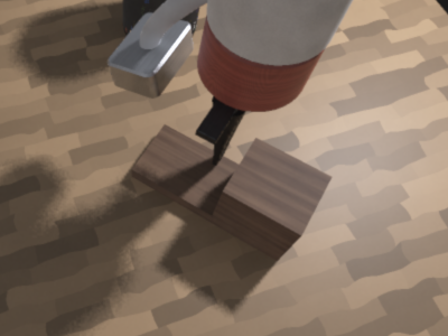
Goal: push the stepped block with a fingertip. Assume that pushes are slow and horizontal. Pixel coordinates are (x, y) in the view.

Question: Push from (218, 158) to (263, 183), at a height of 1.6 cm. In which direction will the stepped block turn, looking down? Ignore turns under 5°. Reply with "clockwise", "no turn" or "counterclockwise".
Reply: clockwise
